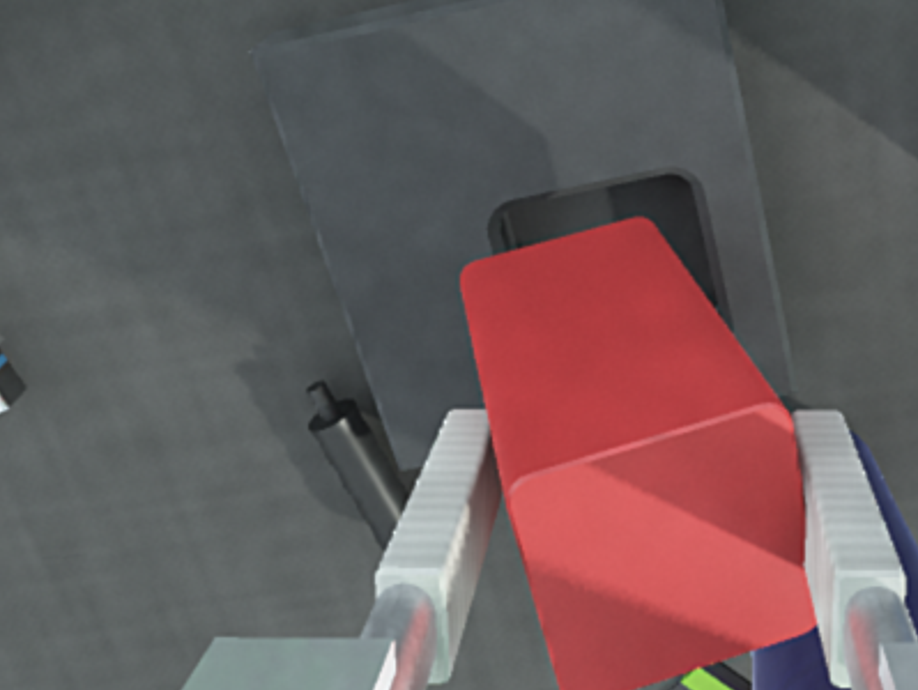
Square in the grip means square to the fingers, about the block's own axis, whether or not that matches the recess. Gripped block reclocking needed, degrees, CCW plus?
-11°
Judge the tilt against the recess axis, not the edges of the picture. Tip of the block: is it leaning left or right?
Left.
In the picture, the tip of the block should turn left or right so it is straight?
right
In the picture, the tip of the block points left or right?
left
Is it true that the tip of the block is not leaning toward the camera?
Yes
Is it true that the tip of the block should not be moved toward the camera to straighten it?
No
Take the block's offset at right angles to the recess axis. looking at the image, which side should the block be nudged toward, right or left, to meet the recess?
right
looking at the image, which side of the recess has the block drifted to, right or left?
left
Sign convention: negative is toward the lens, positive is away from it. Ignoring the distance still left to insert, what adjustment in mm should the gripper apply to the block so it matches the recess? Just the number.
-2
